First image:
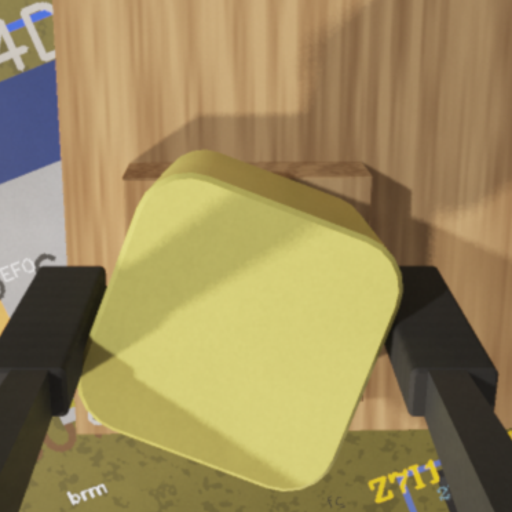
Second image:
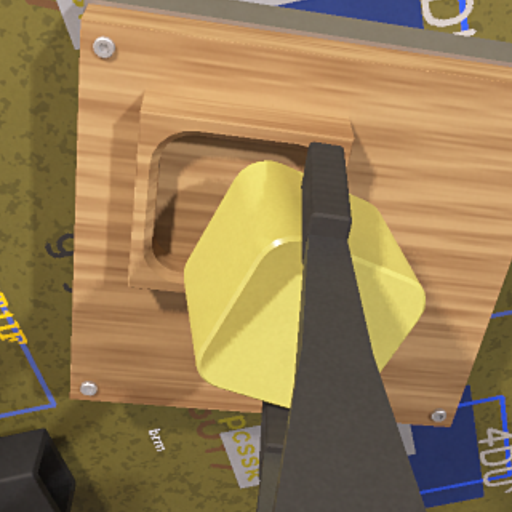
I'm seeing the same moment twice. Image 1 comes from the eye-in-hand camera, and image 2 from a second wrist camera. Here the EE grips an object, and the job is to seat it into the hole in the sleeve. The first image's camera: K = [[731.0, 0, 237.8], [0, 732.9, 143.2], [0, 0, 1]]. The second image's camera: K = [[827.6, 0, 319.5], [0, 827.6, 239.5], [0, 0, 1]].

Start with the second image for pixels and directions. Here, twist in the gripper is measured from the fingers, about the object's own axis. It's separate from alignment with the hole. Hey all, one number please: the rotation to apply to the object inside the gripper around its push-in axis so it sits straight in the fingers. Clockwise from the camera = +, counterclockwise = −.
-21°
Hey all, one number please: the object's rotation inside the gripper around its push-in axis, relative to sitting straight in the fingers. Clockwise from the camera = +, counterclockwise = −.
21°
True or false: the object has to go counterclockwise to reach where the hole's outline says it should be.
True.
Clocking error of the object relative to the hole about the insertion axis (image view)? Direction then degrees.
CW 21 deg
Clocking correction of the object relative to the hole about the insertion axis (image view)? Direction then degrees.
CCW 21 deg
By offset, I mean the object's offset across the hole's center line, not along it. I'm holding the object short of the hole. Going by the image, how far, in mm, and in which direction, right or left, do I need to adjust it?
11.0 mm, left
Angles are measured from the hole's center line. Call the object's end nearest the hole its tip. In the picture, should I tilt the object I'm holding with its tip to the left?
No
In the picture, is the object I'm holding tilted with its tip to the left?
Yes
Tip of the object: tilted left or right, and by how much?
Left by 8°
